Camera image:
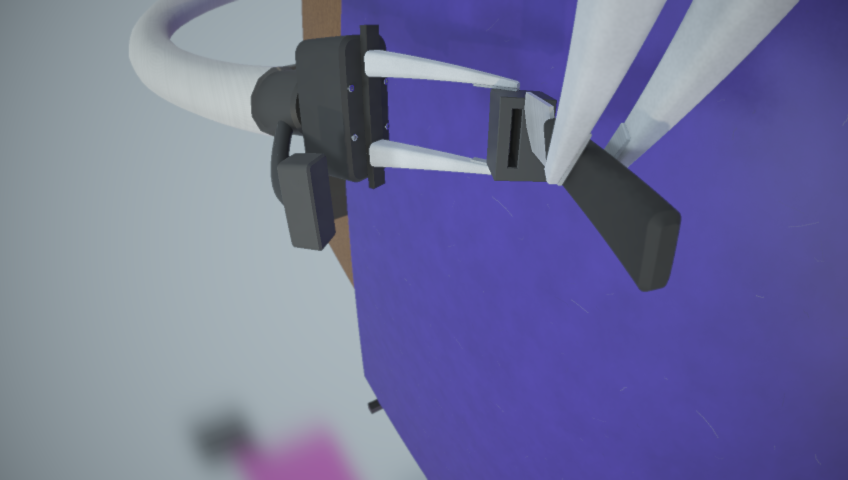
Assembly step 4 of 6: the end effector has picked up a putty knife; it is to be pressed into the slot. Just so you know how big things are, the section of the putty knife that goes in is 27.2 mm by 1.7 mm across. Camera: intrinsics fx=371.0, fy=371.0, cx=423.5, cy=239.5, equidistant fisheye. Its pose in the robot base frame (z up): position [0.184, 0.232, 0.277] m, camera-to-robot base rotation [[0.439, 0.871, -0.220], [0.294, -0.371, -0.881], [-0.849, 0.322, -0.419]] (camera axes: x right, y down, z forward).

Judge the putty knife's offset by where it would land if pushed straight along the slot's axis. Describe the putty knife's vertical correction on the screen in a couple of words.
Move it down
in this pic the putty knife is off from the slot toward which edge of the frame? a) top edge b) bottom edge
a
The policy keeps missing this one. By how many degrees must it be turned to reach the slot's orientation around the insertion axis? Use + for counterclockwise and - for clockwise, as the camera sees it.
-11.1°
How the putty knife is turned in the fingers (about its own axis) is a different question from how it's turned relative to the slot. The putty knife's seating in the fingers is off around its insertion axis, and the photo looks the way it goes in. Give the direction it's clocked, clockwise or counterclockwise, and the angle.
counterclockwise, 11.1°
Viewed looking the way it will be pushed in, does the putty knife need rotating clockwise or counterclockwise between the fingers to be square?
clockwise
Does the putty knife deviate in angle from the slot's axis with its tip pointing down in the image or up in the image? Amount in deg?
0.0°
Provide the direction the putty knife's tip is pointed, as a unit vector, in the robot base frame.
[-0.65, -0.56, -0.52]
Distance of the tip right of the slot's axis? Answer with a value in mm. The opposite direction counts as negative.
2.0
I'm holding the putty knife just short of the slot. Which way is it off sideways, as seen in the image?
Right.
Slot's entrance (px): [515, 139]
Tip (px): [526, 117]
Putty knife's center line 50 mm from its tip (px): [563, 151]
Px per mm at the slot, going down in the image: 1.9
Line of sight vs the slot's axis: 21.0°
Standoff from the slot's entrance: 9.4 mm
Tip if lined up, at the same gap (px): [519, 144]
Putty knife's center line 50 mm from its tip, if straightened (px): [563, 151]
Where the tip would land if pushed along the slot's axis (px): [521, 113]
